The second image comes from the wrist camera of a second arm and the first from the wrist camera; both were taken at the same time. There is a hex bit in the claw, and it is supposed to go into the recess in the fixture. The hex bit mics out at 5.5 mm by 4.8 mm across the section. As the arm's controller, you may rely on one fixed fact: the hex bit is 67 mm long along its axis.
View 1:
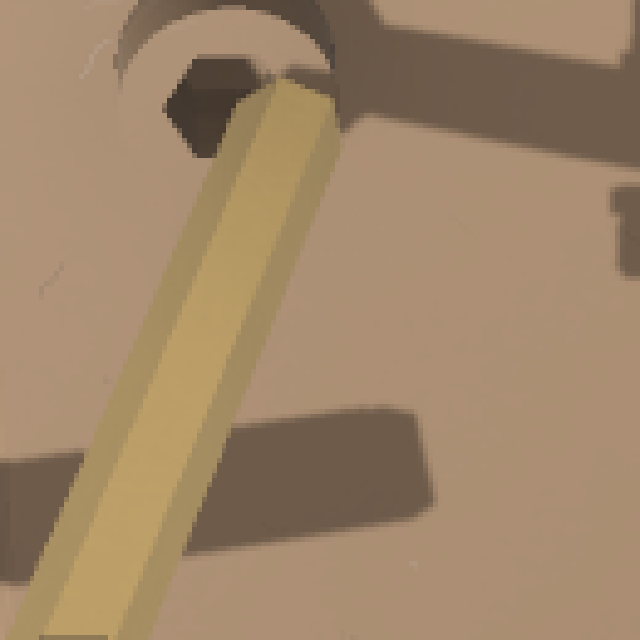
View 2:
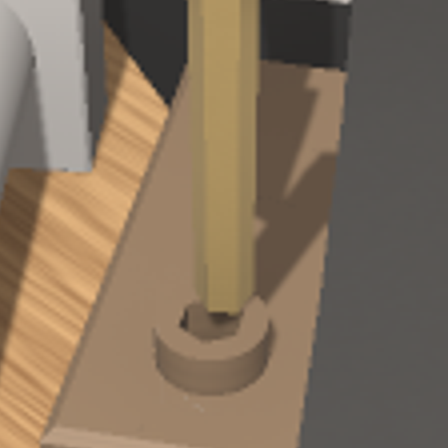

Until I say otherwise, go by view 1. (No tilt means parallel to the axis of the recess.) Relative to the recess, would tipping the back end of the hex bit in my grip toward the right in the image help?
Yes
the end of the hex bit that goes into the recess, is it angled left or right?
right
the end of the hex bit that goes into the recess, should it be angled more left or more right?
left
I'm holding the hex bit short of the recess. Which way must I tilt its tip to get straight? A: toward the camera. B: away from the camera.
B
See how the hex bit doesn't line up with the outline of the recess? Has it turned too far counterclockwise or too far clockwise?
clockwise
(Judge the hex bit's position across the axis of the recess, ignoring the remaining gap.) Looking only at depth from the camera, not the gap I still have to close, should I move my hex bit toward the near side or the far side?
Toward the near side.
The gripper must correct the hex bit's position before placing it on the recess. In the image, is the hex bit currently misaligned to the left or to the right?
To the right
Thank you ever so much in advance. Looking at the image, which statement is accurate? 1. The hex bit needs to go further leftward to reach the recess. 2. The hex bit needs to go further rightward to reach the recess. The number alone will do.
1
